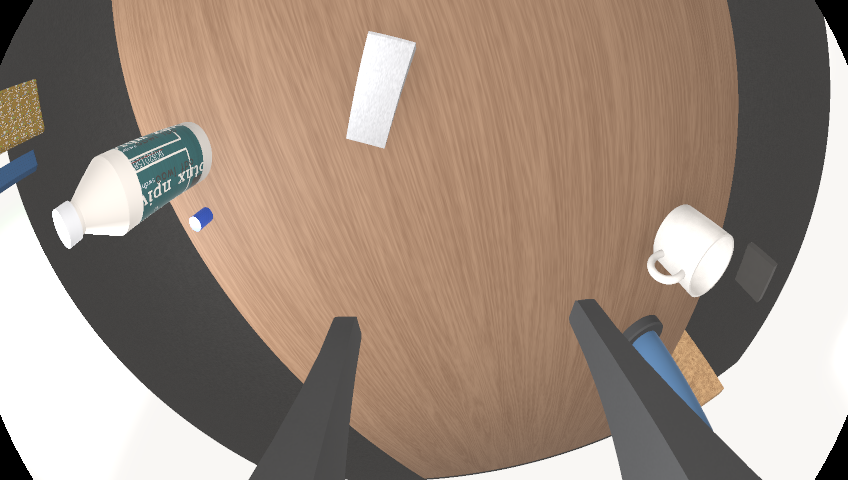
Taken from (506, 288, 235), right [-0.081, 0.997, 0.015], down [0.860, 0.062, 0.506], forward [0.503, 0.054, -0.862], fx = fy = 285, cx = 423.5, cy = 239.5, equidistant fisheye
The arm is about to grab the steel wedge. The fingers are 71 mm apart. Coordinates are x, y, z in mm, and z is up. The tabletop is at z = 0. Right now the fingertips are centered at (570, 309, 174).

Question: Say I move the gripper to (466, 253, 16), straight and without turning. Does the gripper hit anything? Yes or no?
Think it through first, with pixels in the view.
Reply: Path of the gripper's tip: (470, 320) to (375, 35)
Height above the table: 174 mm to 16 mm
Nothing is in the way.
Answer: No

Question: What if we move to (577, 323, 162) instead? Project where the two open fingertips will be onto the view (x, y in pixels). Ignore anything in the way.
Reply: (404, 315) and (583, 299)

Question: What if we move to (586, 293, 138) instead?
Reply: (339, 286) and (497, 278)

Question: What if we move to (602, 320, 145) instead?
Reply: (396, 325) and (542, 314)

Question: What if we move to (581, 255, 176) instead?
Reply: (227, 330) and (411, 338)

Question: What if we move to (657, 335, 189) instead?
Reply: (421, 453) and (552, 436)

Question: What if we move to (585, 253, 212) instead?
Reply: (188, 410) and (399, 449)

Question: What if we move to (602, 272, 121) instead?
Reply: (312, 286) and (443, 282)

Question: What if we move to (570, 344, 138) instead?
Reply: (456, 265) and (600, 255)
